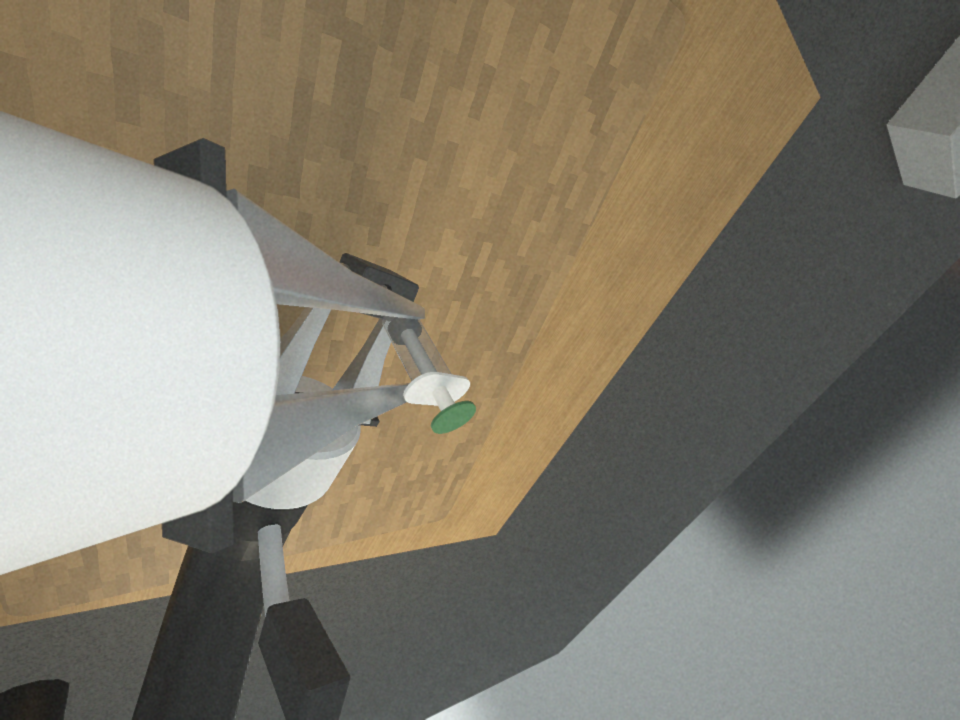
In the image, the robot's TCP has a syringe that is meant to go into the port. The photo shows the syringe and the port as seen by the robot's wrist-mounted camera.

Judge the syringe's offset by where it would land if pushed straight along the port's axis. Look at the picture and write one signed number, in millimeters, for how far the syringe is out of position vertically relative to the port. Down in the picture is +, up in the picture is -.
-2.9 mm
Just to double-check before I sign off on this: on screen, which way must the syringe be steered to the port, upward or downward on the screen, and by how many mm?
Downward, 2.9 mm
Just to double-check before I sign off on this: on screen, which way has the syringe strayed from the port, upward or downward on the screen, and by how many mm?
Upward, 2.9 mm
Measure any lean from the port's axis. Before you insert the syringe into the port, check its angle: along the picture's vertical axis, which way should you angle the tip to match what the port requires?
Down
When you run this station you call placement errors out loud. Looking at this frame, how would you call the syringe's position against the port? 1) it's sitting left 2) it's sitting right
1
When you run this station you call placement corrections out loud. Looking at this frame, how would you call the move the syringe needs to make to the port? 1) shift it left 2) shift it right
2
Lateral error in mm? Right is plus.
-2.6 mm
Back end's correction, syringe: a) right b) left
a
